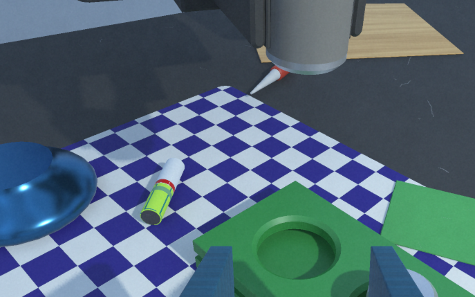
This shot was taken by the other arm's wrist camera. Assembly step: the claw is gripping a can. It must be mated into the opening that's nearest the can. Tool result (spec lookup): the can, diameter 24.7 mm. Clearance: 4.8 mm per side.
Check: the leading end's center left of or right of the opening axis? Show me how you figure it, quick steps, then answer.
Leading end at [305, 60], opening at [296, 245]
Gap along the axis ≈ 82.8 mm
Pushed straight in, it lands at [294, 247]
Its miss has a component of 1.9 px left
Scale that way ≈ 2.34 px/mm
Offset = 1.9 / 2.34 = 0.8 mm
Final answer: left

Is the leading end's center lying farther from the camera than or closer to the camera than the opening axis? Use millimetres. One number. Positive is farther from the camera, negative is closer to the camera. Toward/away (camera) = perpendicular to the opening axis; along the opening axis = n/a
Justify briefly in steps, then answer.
Leading end at [305, 60], opening at [296, 245]
Gap along the axis ≈ 82.8 mm
Pushed straight in, it lands at [294, 247]
Its miss has a component of 2.8 px closer to the camera
Scale that way ≈ 1.68 px/mm
Offset = 2.8 / 1.68 = 1.7 mm
Final answer: -1.7

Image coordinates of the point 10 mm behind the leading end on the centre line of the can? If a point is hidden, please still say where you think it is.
[307, 27]

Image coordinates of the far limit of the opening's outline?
[298, 218]

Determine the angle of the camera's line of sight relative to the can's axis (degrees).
67

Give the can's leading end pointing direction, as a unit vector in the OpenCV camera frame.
[-0.05, 0.75, 0.66]

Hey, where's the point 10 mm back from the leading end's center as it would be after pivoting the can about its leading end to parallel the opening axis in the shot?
[307, 27]
